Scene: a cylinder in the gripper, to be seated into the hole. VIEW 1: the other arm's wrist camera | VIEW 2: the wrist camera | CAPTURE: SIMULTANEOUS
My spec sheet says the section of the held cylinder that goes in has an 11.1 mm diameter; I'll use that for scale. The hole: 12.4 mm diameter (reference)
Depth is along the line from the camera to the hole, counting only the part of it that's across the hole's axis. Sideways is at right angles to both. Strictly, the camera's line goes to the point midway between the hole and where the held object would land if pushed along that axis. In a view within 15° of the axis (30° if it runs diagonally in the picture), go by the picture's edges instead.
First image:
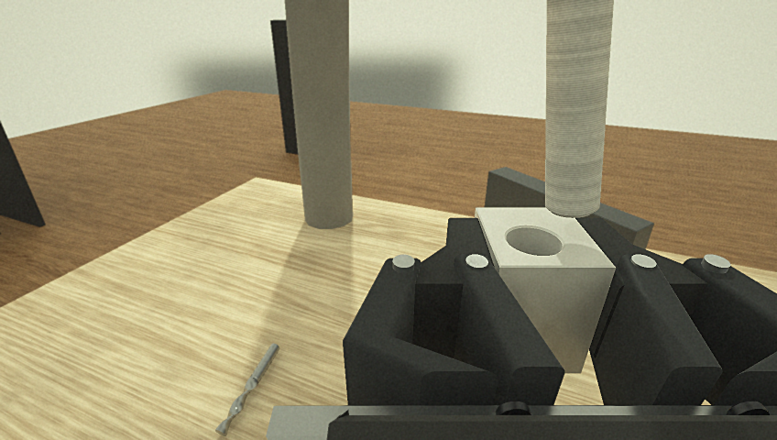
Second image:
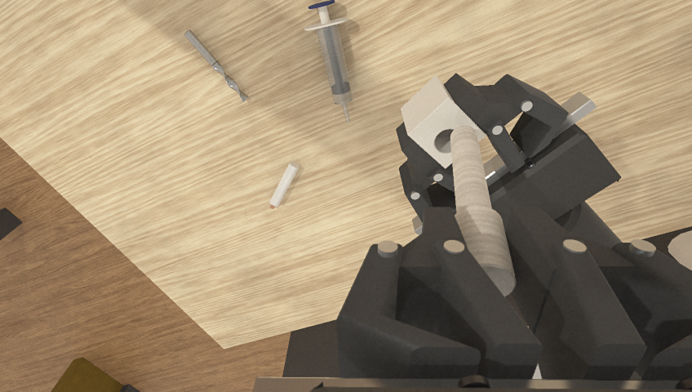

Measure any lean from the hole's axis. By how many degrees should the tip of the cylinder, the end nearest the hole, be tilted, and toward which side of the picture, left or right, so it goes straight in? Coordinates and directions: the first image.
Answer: 9.8° to the left
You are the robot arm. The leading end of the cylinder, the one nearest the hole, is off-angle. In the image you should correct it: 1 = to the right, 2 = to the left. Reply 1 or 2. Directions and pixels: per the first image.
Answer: 2
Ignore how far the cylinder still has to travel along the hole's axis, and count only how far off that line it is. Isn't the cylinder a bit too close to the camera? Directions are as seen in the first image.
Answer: No
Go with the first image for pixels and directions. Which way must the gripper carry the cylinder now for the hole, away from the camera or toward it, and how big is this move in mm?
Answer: Toward the camera, 4.4 mm.
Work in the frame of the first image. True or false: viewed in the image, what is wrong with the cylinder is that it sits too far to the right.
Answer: True
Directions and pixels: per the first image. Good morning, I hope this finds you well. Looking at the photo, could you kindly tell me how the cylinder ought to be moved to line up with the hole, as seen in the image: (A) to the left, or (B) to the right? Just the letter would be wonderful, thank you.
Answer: A
